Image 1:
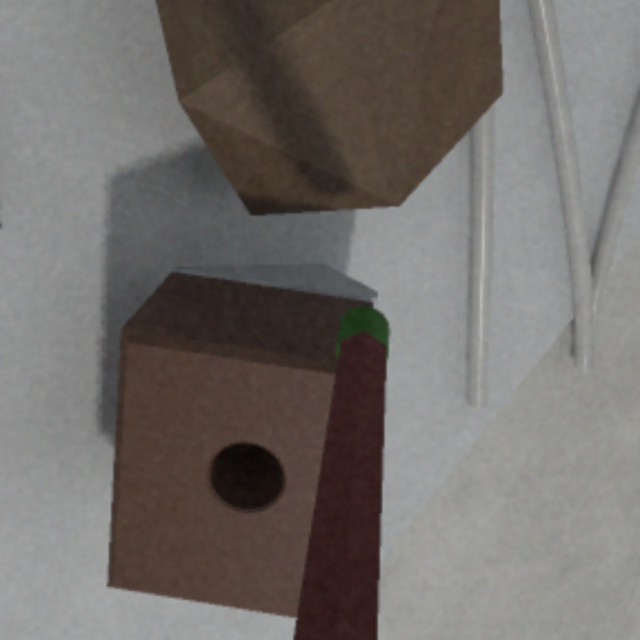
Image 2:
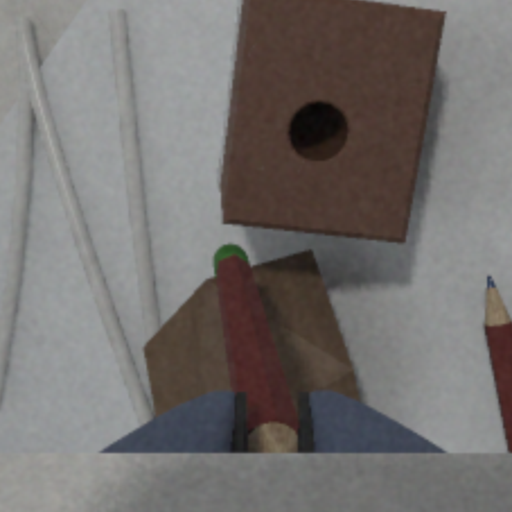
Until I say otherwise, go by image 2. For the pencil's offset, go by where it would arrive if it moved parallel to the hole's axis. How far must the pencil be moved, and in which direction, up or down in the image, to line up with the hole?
32.9 mm up
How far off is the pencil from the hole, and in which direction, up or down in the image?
32.9 mm down
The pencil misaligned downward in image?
Yes
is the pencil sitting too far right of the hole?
no
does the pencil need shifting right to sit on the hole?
yes
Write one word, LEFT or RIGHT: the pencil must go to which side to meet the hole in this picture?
RIGHT
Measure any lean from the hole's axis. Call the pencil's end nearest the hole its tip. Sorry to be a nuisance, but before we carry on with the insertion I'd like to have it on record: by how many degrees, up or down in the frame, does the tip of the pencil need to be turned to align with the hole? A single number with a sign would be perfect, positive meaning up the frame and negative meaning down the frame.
+4°
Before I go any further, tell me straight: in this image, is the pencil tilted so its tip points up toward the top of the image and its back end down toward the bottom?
No
